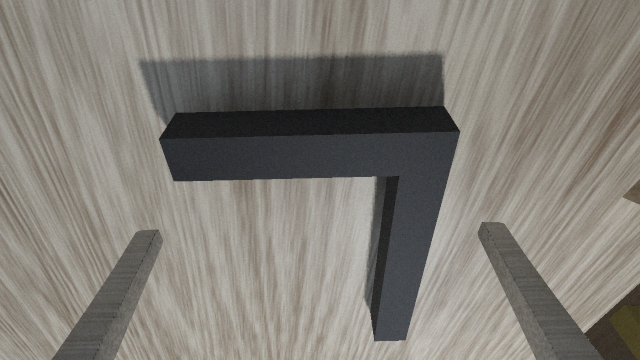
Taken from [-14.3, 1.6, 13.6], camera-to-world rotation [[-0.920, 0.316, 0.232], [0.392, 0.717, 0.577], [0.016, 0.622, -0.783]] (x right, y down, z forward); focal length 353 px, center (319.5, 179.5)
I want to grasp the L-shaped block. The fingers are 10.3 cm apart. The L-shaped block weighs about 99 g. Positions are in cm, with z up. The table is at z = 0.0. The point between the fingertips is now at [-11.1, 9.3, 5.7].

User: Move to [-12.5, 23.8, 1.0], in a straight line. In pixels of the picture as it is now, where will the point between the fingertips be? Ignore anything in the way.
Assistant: [424, 311]

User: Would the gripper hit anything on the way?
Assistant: No.
